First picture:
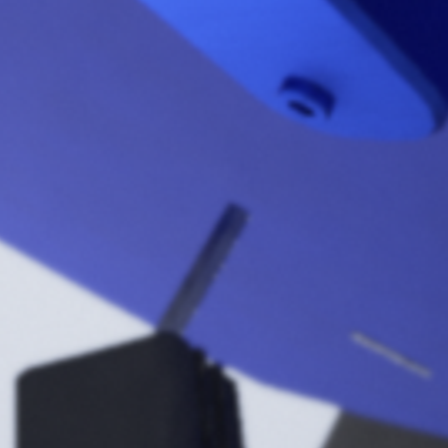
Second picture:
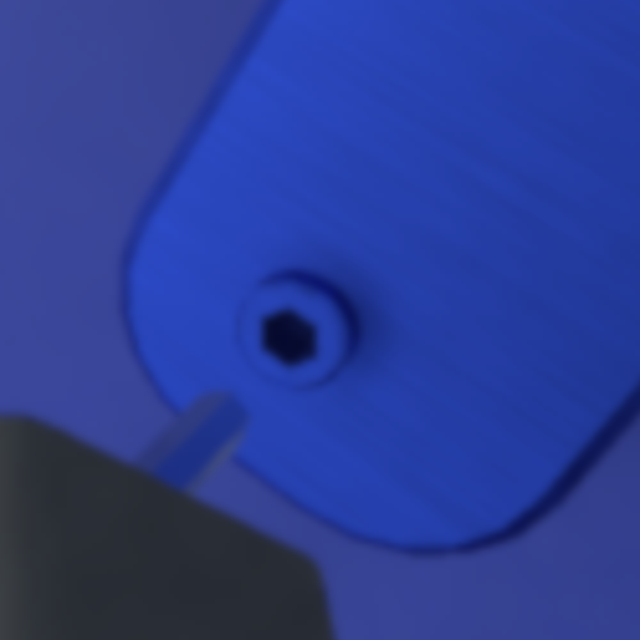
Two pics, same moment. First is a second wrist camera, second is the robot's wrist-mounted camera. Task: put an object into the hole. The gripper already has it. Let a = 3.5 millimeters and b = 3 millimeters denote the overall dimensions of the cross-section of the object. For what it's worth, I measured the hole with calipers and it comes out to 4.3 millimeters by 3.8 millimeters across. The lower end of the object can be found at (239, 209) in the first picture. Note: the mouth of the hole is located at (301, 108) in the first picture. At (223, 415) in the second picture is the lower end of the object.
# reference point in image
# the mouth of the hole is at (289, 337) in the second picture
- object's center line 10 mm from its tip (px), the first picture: (197, 282)
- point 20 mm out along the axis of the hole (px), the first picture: (231, 252)
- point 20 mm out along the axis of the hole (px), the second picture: (161, 472)
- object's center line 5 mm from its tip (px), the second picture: (191, 449)
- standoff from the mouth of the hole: 15.3 mm
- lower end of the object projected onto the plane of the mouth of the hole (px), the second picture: (316, 317)
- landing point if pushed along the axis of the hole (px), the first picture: (293, 98)
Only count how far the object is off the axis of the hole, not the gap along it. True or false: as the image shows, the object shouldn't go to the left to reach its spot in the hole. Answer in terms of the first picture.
True
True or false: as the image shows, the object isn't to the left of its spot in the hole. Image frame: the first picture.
False
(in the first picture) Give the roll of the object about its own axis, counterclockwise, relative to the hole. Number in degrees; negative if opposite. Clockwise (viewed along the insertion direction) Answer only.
-18
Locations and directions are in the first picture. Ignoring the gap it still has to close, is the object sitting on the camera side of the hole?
Yes
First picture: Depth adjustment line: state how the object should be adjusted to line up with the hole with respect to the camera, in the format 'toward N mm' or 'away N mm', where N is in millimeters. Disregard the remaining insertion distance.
away 2.0 mm
